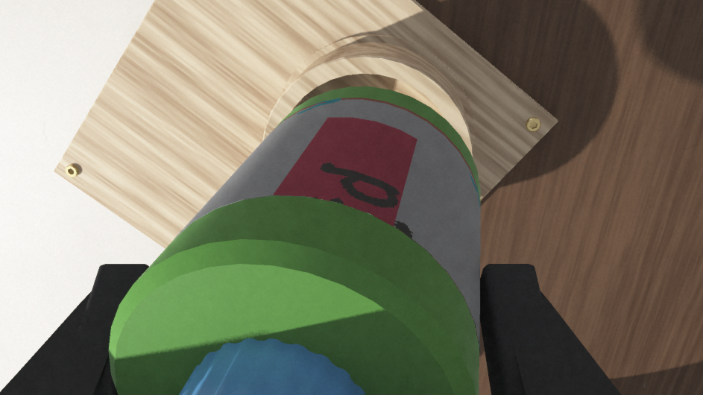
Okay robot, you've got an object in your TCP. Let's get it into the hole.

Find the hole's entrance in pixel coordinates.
(365, 163)

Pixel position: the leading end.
(368, 191)

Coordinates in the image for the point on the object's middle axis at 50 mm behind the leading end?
(312, 334)

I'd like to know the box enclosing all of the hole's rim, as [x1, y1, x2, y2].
[277, 73, 456, 242]

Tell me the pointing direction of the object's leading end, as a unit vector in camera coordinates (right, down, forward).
[0.19, -0.44, 0.88]

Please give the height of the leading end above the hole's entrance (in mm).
34.1 mm

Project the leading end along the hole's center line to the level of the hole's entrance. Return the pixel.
(378, 144)

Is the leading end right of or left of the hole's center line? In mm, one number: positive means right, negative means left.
+2.3

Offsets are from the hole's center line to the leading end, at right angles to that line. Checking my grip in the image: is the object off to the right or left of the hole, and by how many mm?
Right, 2.3 mm

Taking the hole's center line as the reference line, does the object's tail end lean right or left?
Left

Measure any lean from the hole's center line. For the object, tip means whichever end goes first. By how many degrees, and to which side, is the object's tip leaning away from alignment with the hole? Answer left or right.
4 degrees, right

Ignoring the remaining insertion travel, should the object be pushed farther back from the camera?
Yes.

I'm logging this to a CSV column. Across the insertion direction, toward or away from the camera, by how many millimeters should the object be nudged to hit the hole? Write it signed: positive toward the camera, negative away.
-6.3

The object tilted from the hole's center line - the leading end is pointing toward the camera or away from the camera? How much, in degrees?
Toward, 5 degrees

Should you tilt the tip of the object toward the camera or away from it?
away
